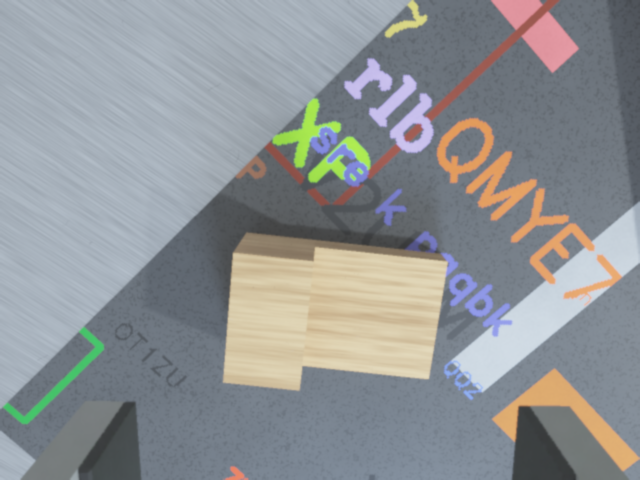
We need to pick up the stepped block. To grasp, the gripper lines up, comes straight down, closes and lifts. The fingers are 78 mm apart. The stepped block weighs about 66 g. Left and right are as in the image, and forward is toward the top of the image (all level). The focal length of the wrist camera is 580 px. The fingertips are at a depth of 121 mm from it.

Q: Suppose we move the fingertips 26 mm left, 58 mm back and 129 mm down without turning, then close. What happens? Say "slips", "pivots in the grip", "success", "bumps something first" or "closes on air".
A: closes on air
